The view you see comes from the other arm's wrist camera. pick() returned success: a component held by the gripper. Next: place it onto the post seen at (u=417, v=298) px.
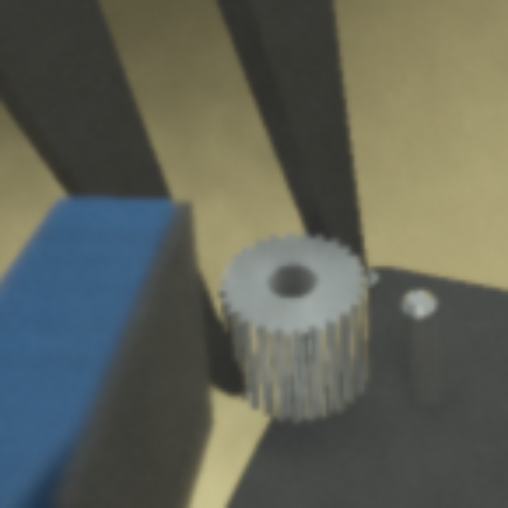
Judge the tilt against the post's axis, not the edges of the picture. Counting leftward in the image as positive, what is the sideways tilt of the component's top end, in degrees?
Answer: -4°
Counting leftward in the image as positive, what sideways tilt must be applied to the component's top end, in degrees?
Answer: 4°
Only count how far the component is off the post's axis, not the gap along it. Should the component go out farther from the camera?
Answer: Yes
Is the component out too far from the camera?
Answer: No
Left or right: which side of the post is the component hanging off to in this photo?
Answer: left
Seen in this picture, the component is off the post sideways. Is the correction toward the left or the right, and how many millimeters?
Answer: Toward the right, 22 mm
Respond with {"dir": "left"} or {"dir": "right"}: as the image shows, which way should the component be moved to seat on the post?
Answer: {"dir": "right"}
